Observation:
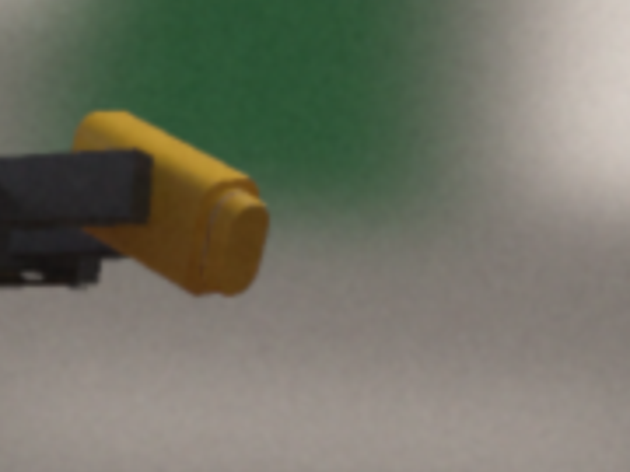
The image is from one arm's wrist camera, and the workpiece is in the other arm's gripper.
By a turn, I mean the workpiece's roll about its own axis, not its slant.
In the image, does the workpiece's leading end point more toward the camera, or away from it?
Toward

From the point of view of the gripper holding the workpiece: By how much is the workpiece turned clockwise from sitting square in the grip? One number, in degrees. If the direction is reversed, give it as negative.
20
